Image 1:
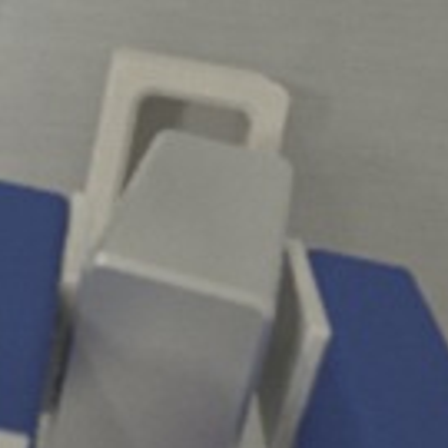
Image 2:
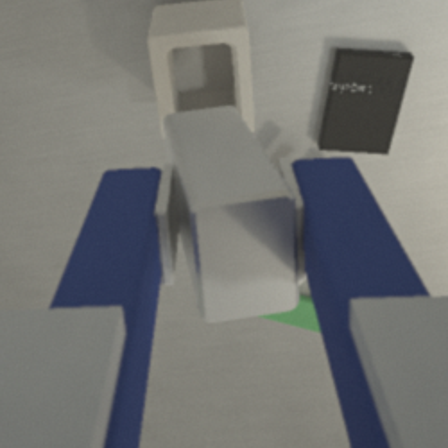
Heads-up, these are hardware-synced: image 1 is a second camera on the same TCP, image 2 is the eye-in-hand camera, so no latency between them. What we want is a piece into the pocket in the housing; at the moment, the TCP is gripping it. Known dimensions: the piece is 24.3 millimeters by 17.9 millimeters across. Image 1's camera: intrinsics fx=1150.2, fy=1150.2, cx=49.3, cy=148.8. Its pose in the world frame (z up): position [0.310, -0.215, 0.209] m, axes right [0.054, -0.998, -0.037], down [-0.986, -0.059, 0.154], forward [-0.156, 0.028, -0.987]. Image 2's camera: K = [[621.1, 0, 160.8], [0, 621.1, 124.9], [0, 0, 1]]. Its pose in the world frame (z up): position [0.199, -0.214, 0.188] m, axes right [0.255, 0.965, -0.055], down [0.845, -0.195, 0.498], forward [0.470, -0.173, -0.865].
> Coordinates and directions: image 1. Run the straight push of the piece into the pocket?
No. Tilt the piece's tail end 11° right and 7° up in the image, pivoting on its leading end. Then guide it straight in.
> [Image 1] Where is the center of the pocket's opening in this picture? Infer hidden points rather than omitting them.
(183, 178)
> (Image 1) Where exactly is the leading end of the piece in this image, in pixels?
(205, 229)
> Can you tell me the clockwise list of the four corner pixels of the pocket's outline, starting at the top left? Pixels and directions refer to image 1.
(141, 92), (256, 113), (224, 263), (111, 242)
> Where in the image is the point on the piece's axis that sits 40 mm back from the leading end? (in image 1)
(161, 364)
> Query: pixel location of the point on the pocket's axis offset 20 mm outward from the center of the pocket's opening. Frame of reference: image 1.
(193, 203)
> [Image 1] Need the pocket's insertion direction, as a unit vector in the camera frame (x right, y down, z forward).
[0.04, -0.15, 0.99]
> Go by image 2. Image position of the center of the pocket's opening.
(202, 87)
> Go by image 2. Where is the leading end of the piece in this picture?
(203, 156)
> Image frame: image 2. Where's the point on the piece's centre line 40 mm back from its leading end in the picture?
(239, 241)
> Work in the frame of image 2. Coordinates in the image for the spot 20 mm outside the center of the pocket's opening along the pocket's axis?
(203, 121)
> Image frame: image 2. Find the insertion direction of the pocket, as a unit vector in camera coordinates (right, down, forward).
[0.05, -0.50, 0.87]
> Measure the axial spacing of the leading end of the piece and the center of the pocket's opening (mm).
36.9 mm
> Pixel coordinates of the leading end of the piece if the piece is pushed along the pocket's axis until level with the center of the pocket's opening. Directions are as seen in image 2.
(202, 87)
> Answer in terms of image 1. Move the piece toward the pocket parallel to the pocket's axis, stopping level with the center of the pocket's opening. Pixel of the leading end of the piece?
(183, 178)
